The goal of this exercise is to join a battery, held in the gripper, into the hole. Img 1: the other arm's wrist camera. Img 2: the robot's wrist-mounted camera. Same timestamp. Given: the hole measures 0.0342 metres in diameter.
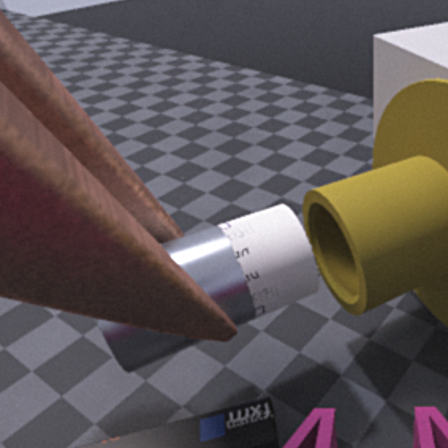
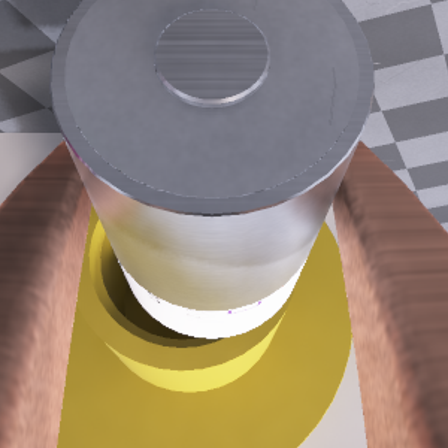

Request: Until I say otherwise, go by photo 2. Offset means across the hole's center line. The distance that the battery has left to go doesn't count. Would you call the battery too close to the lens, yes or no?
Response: Yes
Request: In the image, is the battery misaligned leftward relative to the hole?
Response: No
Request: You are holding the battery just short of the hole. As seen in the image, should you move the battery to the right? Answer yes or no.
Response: No
